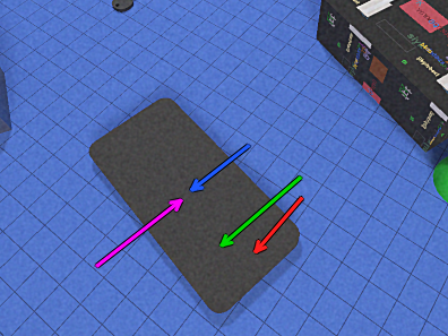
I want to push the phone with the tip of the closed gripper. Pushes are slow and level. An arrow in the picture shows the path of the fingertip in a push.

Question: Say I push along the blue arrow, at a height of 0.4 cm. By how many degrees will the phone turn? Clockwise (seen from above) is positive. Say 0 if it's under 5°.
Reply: 0
